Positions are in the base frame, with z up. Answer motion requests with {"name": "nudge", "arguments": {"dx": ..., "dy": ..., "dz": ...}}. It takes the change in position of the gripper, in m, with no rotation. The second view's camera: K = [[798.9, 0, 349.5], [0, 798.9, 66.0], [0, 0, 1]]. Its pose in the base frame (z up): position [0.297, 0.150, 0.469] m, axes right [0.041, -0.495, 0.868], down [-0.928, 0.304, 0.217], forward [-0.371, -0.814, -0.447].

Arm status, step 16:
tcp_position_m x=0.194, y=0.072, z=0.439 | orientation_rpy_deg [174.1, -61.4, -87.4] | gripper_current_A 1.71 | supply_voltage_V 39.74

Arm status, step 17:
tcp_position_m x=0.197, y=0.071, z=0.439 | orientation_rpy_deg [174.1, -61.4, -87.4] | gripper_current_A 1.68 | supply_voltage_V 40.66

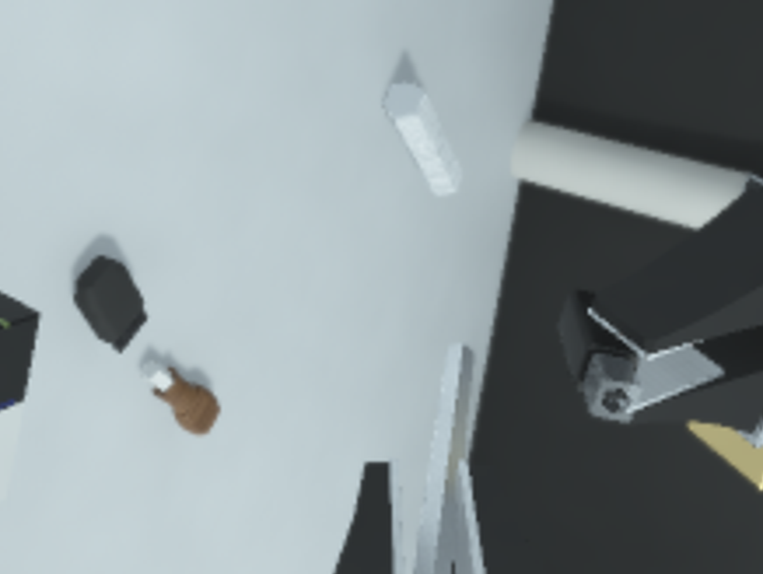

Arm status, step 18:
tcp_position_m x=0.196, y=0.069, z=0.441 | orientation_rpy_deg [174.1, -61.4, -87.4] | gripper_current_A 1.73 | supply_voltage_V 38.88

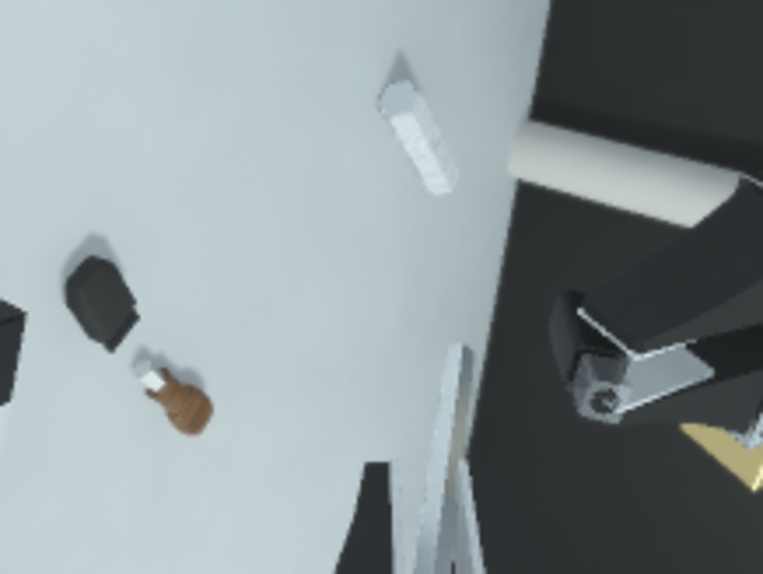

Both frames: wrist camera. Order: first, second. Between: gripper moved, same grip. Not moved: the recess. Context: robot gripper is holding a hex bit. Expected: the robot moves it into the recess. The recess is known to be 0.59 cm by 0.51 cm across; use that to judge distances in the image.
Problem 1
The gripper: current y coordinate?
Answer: 0.069 m

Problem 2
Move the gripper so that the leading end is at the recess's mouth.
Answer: {"name": "nudge", "arguments": {"dx": -0.008, "dy": -0.012, "dz": 0.025}}

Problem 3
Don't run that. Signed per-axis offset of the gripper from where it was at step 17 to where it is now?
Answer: x=-0.001, y=-0.002, z=0.002

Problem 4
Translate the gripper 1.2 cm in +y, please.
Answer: {"name": "nudge", "arguments": {"dx": 0.000, "dy": 0.012, "dz": 0.000}}
